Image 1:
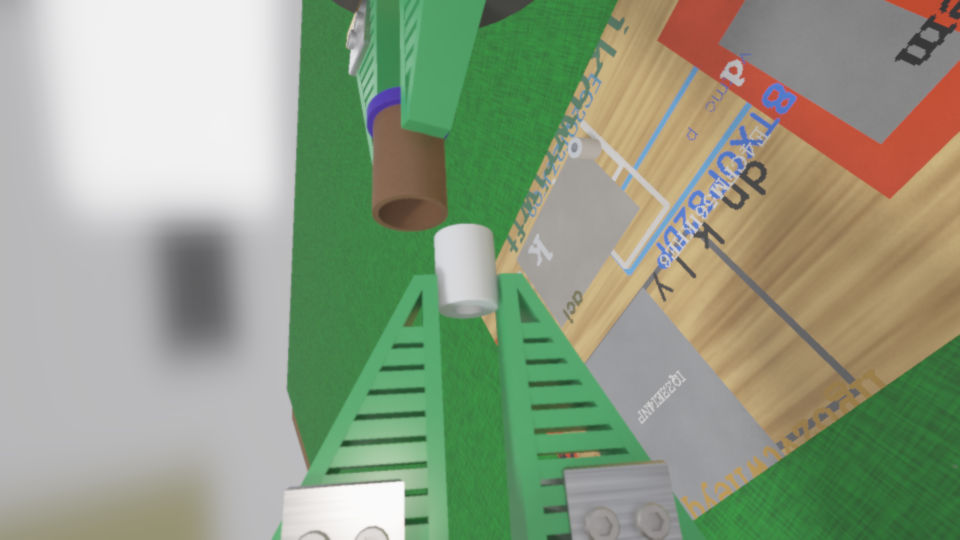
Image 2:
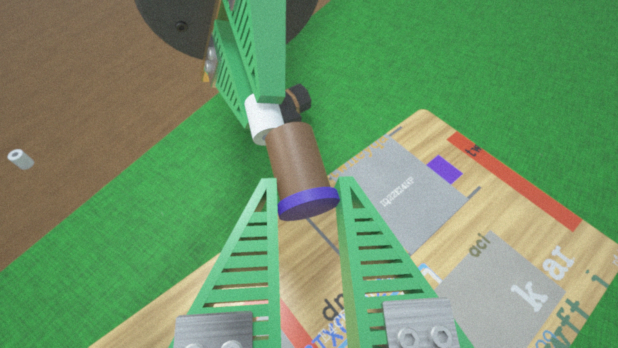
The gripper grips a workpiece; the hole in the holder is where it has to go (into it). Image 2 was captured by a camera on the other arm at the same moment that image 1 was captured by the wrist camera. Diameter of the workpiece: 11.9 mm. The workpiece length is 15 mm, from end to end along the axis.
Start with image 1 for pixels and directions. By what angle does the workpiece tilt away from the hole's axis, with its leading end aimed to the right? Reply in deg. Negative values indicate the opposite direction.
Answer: 0
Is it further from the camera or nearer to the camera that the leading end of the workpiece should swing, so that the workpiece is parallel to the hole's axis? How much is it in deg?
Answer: 0 deg
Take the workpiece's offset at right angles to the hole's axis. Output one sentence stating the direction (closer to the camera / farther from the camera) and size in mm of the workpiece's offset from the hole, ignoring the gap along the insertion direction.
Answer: The workpiece is 1 mm closer to the camera.
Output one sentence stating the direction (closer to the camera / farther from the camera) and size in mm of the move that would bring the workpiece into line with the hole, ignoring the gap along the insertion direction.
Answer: Move it 1 mm farther from the camera.
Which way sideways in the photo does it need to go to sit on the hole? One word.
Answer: left
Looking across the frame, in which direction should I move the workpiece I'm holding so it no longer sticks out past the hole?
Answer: To the left.
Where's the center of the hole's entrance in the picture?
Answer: (410, 214)
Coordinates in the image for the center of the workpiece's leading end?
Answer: (463, 237)
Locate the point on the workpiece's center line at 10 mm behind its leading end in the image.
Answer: (466, 283)
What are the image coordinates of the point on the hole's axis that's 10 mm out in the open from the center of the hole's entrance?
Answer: (411, 258)
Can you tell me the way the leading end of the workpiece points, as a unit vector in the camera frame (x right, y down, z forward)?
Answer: [-0.07, -0.92, 0.38]
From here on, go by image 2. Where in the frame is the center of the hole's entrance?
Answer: (288, 135)
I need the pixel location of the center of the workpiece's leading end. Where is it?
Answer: (269, 136)
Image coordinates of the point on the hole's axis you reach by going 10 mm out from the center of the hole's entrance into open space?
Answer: (281, 109)
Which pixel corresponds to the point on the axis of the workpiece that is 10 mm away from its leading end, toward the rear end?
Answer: (263, 113)
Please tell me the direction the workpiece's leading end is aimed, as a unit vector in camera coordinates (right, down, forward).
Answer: [0.26, 0.90, -0.35]
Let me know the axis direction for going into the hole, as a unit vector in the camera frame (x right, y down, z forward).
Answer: [0.26, 0.90, -0.35]
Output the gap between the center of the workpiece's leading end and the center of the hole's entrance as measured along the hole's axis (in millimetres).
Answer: 6 mm
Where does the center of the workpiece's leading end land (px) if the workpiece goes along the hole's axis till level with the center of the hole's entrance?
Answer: (273, 152)
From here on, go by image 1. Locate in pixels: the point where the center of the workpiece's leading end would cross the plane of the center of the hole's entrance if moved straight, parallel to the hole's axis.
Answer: (462, 210)
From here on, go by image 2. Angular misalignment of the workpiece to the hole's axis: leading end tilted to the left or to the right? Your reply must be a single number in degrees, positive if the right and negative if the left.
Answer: 0
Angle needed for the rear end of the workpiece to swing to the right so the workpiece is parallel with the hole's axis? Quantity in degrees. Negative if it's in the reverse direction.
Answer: 0
